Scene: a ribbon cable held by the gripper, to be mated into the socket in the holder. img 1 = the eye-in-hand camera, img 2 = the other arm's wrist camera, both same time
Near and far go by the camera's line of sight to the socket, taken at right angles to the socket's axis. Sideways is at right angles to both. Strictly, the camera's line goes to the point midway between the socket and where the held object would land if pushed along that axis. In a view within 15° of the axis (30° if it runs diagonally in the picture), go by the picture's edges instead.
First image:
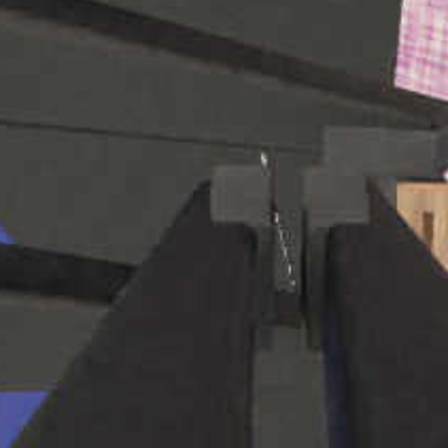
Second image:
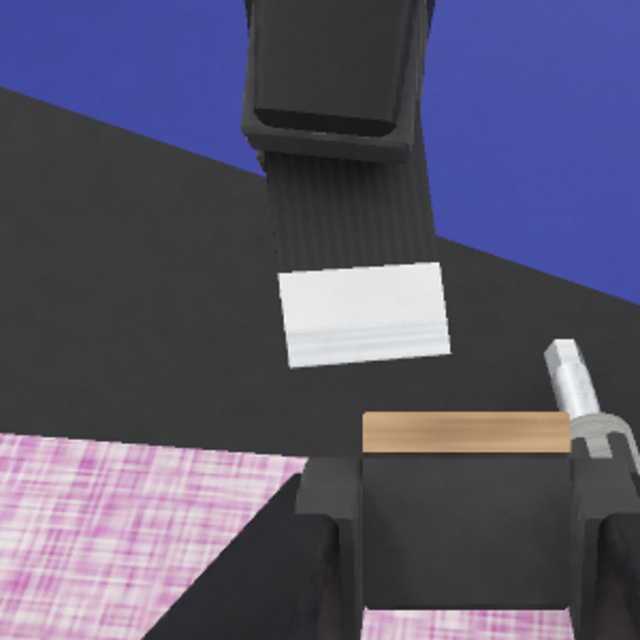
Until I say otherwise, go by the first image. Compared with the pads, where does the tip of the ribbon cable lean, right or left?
left
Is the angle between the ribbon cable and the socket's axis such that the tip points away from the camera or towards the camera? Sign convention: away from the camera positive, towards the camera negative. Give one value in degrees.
7
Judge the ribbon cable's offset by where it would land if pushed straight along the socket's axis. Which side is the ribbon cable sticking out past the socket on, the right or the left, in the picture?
left
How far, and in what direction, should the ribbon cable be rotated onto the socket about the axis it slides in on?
14 degrees clockwise
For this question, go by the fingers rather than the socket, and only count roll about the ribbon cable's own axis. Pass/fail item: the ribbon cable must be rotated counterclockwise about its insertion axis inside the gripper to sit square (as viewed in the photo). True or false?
False
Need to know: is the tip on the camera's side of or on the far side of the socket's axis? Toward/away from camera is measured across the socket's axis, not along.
camera's side
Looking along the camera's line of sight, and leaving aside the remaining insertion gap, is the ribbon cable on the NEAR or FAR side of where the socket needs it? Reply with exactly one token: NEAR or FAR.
NEAR
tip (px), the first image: (277, 212)
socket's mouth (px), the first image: (425, 272)
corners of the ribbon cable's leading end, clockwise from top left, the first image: (261, 156), (264, 155), (292, 267), (289, 268)
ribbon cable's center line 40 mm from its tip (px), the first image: (292, 270)
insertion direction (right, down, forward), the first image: [-0.07, -0.33, 0.94]
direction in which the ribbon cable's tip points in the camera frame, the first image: [-0.04, -0.21, 0.98]
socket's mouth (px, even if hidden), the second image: (465, 415)
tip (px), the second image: (371, 360)
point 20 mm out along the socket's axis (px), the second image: (465, 256)
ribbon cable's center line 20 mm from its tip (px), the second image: (348, 176)
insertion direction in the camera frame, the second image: [0.00, 1.00, -0.06]
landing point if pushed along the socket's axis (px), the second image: (371, 387)
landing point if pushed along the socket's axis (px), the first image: (275, 206)
